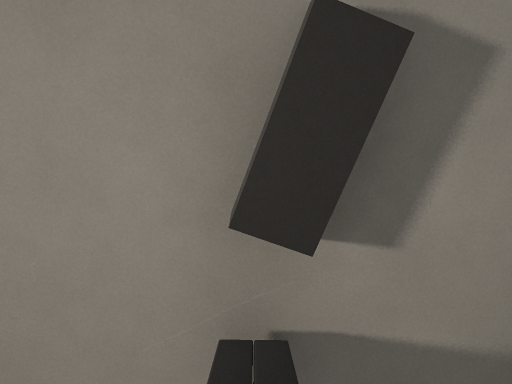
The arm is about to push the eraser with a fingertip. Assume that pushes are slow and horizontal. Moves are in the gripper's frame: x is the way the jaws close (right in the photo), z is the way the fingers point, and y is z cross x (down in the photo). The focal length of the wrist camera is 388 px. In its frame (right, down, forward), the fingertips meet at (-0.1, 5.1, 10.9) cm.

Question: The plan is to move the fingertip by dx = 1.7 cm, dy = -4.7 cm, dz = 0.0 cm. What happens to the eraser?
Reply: It slides, and turns counterclockwise by about 15° (seen from above).
